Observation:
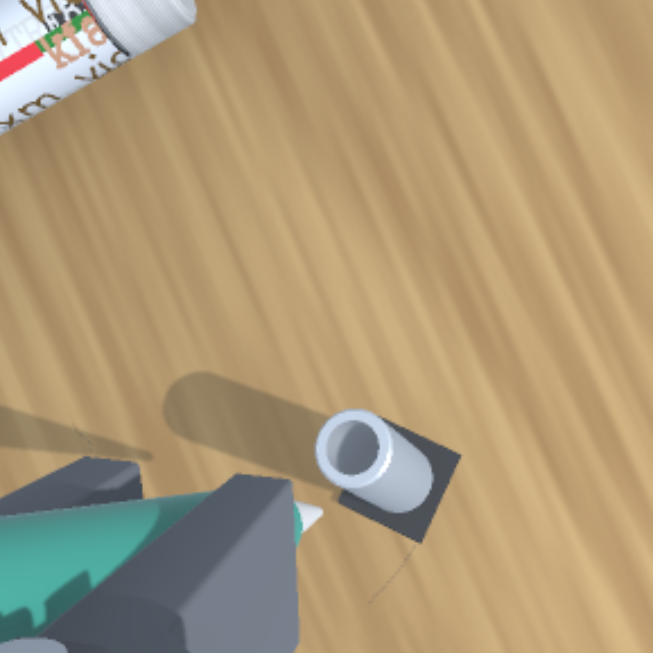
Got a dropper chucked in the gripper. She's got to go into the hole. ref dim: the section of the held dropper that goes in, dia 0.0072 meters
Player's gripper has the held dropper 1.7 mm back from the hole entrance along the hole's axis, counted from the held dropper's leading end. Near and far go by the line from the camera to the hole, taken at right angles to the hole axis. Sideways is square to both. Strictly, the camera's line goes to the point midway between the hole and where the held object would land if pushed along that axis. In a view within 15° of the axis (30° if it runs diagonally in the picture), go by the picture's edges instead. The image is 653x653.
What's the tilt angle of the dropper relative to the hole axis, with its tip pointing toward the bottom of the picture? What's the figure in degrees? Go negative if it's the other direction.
-10
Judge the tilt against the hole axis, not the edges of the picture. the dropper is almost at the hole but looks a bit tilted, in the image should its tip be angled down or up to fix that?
its tip should be angled down.
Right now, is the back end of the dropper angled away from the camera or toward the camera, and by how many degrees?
Toward the camera, 9 degrees
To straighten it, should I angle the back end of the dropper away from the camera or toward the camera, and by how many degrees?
Away from the camera, 9 degrees
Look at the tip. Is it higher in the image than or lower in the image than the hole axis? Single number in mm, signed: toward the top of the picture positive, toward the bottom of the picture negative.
-10.2
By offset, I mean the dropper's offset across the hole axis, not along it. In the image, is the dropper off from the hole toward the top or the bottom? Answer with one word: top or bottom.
bottom
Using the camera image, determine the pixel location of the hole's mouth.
(352, 447)
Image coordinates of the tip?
(317, 512)
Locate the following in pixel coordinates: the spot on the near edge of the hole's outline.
(375, 460)
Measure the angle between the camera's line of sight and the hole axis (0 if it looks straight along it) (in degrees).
23°
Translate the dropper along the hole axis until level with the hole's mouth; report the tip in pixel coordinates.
(322, 513)
